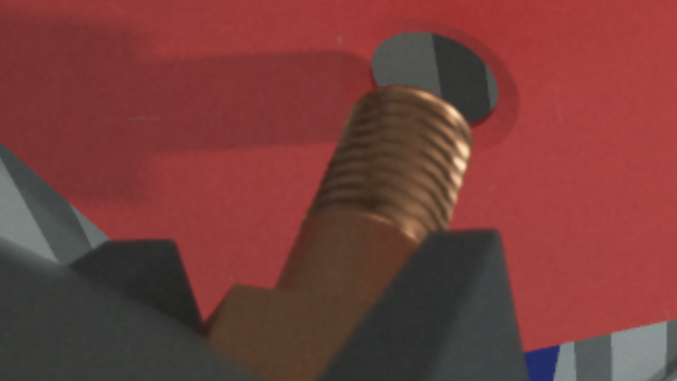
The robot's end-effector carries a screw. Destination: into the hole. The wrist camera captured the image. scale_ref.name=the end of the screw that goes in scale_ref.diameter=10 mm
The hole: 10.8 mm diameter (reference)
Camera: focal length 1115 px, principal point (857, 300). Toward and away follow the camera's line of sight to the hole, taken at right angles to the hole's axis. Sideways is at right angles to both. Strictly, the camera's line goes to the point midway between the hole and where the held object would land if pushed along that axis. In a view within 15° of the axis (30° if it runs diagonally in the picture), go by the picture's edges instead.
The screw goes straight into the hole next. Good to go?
Yes. It's lined up and straight, so guide it straight in.
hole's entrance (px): (431, 90)
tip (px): (413, 129)
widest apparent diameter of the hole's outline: 135 px
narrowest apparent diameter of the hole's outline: 93 px
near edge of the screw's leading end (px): (428, 89)
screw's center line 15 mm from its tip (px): (365, 259)
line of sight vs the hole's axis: 41°
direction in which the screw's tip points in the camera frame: [-0.02, -0.75, 0.67]

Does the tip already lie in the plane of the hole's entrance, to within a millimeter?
no
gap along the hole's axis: 5.3 mm
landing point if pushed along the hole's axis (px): (428, 90)
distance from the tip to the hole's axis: 0.3 mm
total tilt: 0°
